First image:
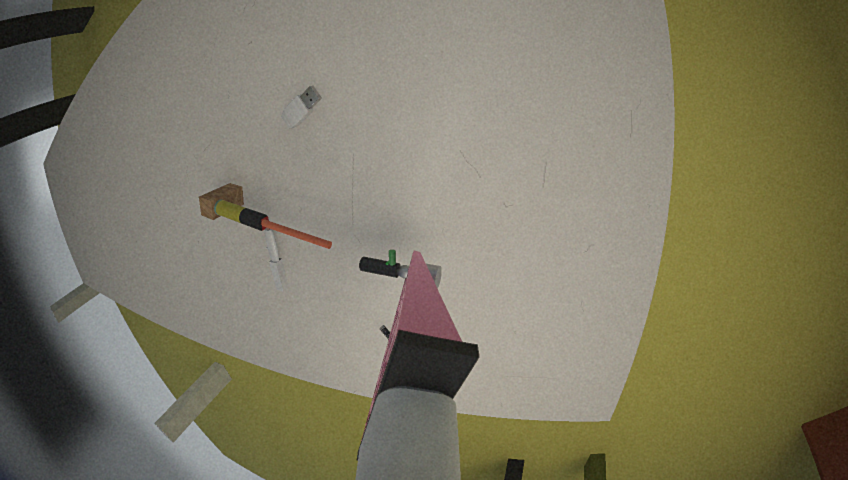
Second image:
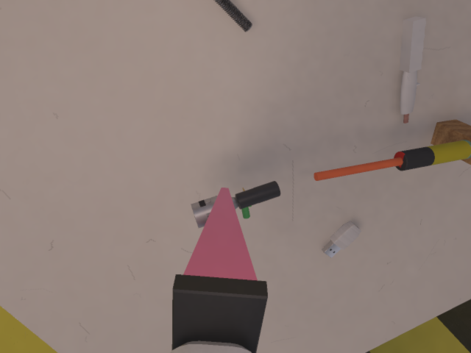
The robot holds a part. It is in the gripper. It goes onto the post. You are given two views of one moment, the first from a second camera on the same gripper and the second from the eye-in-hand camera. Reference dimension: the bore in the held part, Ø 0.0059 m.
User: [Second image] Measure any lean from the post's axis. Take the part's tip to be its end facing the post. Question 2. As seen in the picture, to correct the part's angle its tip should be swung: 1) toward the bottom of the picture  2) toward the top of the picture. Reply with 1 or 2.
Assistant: 1

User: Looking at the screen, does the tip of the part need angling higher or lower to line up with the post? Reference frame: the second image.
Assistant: Lower

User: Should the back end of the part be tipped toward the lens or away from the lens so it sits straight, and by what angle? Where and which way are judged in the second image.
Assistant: Toward the lens, 4°

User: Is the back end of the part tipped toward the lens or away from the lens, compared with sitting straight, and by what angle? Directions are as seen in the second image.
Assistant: Away from the lens, 4°

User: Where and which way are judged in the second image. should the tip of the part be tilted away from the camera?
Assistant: yes

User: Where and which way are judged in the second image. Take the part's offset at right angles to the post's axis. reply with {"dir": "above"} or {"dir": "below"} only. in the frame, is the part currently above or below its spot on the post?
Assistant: {"dir": "below"}

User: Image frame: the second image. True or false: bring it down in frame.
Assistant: False

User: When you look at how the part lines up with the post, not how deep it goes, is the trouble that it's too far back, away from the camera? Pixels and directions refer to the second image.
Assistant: No

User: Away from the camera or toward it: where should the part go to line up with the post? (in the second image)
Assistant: Away from it
